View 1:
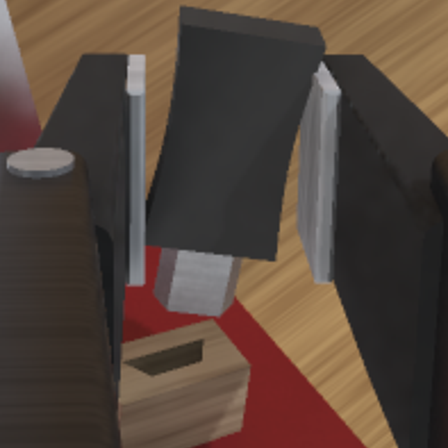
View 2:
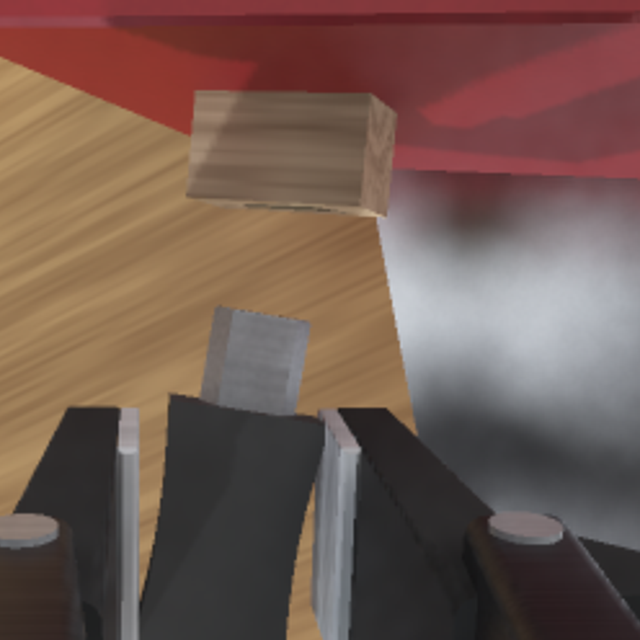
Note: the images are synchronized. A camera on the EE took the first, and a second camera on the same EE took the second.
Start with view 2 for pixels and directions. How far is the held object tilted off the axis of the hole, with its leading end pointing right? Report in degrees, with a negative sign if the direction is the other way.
5

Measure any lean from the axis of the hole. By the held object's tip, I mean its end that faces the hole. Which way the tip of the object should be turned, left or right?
It should be turned to the left.
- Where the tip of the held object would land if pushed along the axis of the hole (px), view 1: [184, 379]

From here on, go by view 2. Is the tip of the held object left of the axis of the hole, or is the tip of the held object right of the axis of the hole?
Left

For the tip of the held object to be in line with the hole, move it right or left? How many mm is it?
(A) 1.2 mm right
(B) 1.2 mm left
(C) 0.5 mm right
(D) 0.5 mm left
A
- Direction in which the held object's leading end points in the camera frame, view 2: [0.17, -0.98, -0.08]
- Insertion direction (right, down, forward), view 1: [-0.11, 0.92, 0.37]
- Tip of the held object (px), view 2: [264, 314]
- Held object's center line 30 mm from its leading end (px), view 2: [211, 619]

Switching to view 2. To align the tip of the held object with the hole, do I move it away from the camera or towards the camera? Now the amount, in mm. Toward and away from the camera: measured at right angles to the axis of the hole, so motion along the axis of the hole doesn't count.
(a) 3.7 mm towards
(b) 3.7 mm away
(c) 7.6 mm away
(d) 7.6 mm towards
b

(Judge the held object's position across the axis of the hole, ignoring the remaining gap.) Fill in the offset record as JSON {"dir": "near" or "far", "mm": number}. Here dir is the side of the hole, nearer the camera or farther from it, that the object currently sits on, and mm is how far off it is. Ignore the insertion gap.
{"dir": "near", "mm": 3.7}
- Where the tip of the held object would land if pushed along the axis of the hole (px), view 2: [275, 202]
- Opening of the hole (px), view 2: [287, 207]

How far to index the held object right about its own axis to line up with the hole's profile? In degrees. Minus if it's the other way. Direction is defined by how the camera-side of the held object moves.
-27
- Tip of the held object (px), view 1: [193, 307]
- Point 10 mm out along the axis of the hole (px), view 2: [278, 310]
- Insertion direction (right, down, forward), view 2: [0.09, -0.99, -0.06]
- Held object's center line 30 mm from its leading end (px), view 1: [242, 70]
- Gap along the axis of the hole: 10.5 mm
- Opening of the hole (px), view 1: [170, 359]

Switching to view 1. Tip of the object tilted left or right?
Left

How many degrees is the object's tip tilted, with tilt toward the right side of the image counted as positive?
-4°
